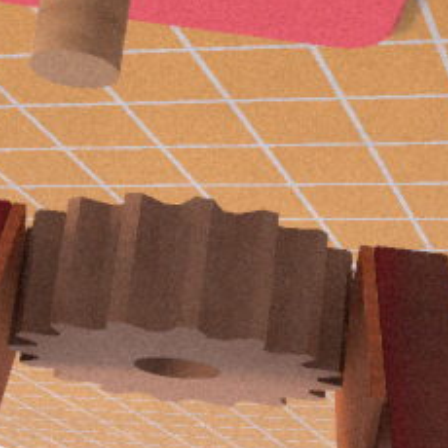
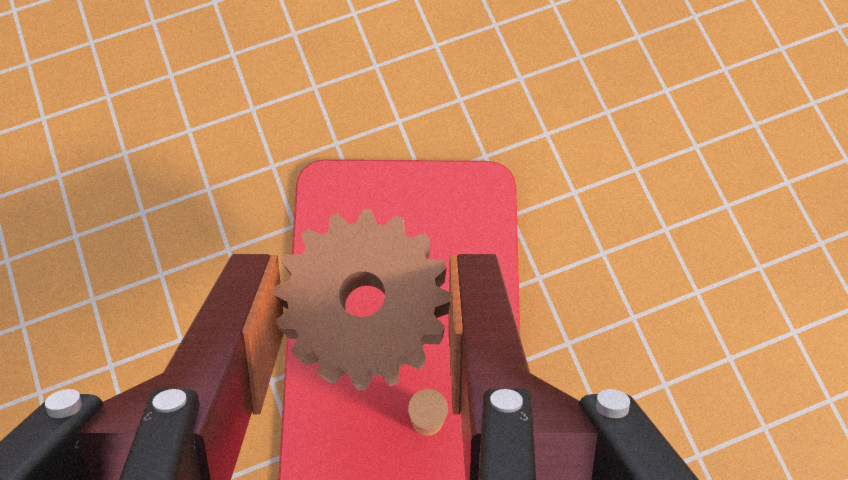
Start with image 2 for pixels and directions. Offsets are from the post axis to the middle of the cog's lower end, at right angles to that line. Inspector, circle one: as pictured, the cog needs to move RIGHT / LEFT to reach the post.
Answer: Right

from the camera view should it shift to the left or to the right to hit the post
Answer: to the right

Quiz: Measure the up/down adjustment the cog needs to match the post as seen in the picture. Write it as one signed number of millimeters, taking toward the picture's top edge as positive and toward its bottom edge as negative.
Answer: -20 mm

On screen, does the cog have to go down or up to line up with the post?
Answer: Down

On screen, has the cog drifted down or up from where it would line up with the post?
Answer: Up
